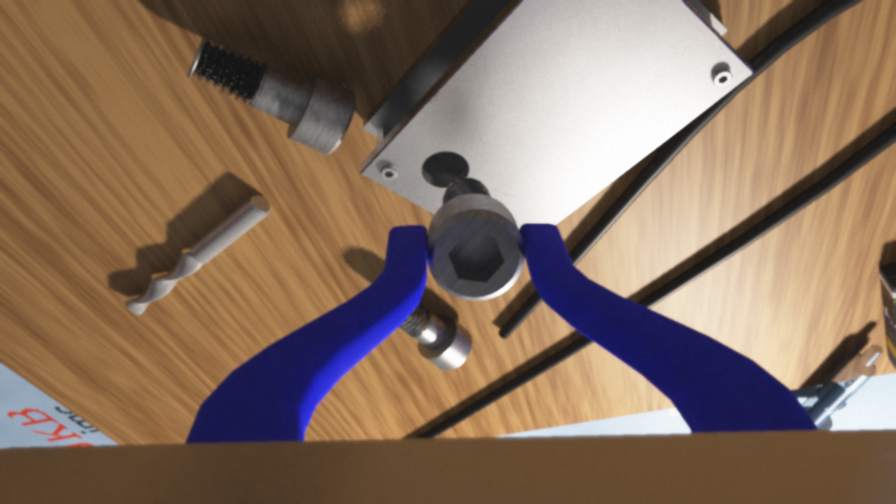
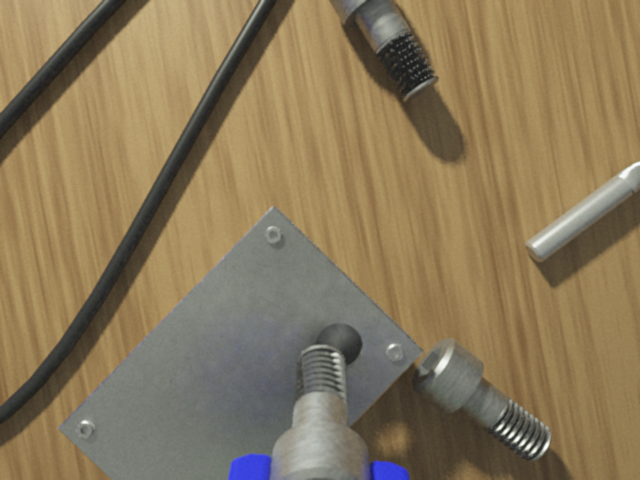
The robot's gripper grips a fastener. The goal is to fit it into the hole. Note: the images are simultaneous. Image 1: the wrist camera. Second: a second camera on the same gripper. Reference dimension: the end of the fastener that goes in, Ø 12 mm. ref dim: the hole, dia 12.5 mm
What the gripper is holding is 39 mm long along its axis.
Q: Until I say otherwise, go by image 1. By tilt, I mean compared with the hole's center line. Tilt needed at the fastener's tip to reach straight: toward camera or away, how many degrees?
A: Toward, 27°

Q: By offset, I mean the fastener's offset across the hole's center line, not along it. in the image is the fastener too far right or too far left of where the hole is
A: too far right

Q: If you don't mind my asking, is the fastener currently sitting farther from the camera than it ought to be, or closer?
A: closer
